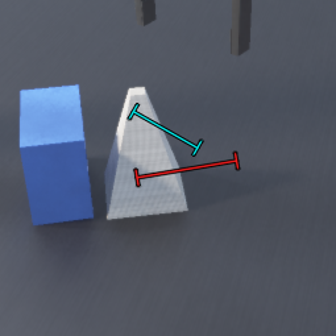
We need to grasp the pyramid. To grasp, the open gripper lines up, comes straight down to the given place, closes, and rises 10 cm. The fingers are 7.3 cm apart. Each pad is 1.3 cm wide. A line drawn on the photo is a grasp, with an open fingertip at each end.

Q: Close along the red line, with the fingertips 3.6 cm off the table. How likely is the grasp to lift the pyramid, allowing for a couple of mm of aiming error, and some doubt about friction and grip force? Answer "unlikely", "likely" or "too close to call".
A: unlikely
